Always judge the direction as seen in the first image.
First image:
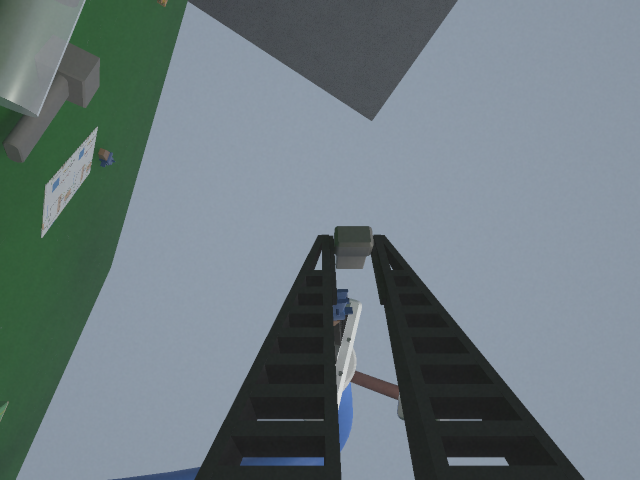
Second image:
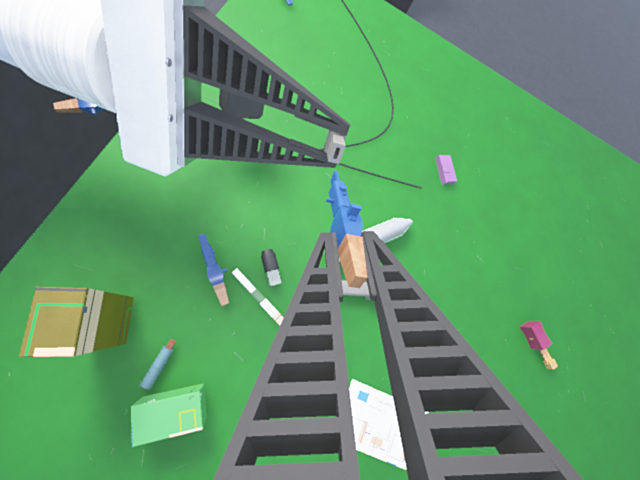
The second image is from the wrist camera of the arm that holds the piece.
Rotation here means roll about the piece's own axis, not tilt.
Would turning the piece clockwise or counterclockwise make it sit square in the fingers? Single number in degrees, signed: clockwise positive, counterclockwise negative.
+20
